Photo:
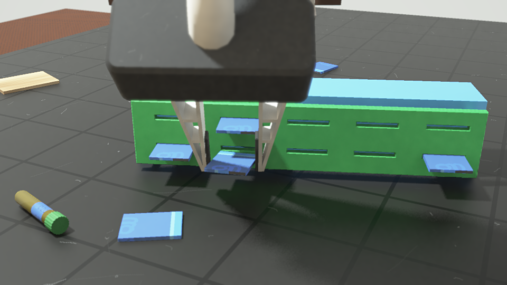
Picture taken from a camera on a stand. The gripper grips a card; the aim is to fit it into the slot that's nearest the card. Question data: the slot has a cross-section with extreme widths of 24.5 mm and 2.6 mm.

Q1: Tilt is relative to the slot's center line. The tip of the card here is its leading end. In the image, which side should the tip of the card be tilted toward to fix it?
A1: Left

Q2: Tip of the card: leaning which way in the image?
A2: Right

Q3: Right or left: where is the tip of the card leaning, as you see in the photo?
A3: right

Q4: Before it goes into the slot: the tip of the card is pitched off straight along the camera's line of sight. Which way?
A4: Away from the lens

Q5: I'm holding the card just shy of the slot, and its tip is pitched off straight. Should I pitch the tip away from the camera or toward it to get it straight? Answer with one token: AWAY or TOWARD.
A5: TOWARD

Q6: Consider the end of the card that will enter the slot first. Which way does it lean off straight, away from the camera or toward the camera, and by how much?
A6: Away from the camera, 4°
